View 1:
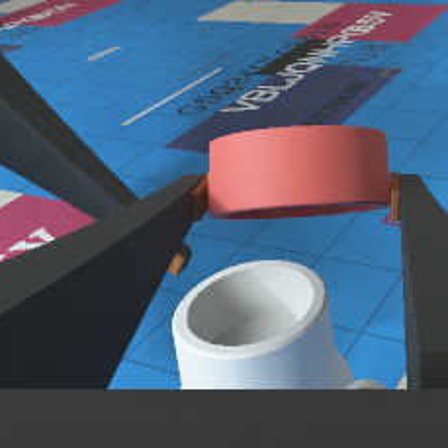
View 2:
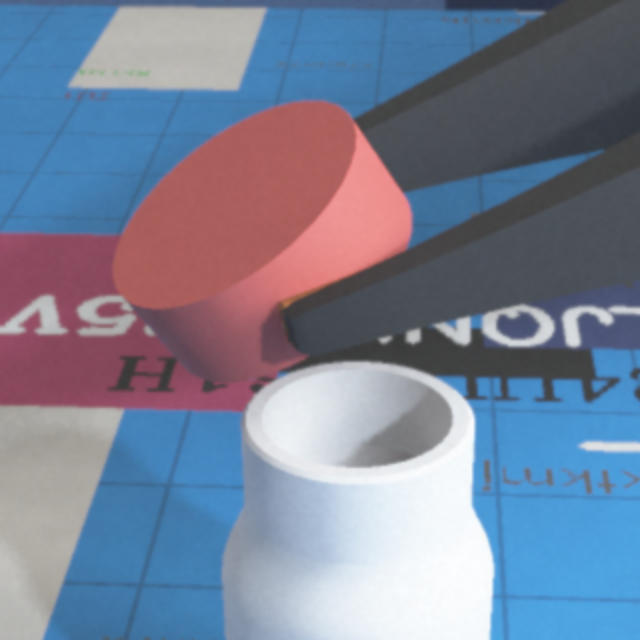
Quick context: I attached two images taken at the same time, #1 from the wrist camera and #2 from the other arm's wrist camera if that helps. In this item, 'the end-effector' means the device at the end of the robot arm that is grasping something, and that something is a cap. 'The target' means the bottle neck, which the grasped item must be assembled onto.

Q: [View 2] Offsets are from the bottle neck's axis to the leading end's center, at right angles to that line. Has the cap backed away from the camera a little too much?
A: Yes
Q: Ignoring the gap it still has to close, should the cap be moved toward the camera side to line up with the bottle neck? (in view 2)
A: Yes
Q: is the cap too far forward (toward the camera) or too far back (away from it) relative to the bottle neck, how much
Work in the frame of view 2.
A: too far back, 10 mm
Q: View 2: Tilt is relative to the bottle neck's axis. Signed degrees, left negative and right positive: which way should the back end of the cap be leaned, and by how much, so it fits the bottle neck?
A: +30°
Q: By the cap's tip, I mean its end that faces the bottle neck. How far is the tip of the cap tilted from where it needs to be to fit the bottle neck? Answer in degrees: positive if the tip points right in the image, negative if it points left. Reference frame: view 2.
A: +30°
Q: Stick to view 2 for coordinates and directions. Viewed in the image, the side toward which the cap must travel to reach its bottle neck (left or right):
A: Right
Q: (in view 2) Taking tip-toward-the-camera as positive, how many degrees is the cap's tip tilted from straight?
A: -12 degrees
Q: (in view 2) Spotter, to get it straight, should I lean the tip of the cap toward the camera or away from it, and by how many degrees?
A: Toward the camera, 12°
